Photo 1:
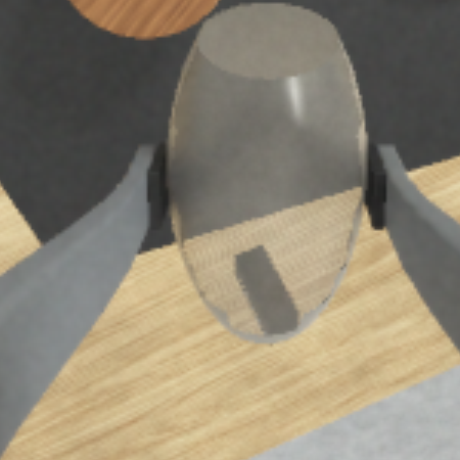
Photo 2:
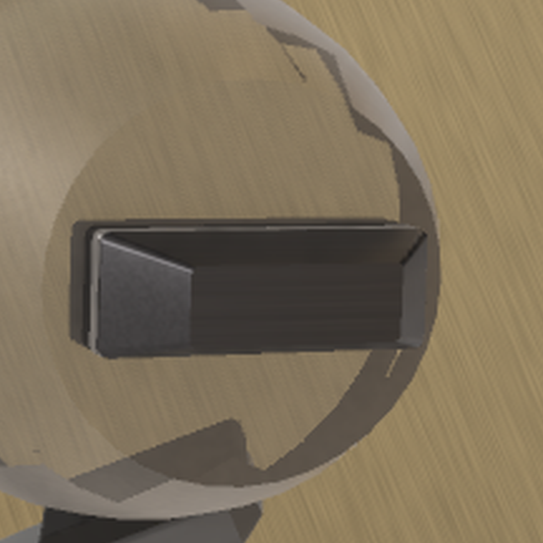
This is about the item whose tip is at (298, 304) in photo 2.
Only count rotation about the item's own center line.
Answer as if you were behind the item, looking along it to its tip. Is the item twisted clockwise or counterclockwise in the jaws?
counterclockwise
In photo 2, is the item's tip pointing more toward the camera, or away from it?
toward
